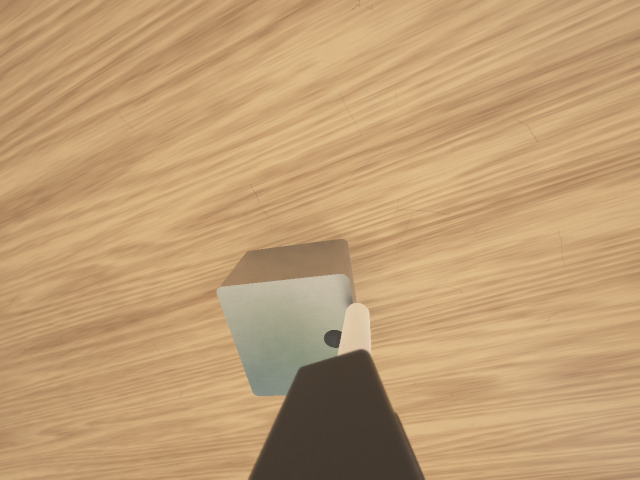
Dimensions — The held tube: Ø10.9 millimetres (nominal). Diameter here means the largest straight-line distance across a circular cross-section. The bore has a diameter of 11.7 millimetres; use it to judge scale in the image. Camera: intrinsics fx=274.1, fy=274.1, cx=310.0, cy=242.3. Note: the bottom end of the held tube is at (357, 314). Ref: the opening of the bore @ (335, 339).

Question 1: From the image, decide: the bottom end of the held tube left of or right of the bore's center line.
Right

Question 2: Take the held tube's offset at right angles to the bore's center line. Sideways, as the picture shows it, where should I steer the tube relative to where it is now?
Further left

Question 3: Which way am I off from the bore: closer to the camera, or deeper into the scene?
Closer to the camera.

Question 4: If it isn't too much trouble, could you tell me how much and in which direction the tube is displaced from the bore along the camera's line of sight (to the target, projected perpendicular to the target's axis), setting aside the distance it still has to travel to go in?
19.4 mm toward the camera

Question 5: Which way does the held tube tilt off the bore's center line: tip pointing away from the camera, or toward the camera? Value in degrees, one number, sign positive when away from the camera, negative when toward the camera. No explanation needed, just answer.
17

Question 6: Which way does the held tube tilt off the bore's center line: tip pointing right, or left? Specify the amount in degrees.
Right, 4 degrees

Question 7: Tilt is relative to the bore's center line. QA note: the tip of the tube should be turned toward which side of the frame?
Left
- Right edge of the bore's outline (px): (346, 339)
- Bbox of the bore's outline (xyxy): [323, 329, 346, 347]
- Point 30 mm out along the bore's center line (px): (332, 390)
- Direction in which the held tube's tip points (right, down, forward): [0.19, -0.10, 0.98]
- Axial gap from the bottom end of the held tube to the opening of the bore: 4.8 mm
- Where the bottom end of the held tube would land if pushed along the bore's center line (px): (357, 307)
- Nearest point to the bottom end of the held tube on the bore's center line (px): (334, 345)
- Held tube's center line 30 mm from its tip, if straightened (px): (361, 365)
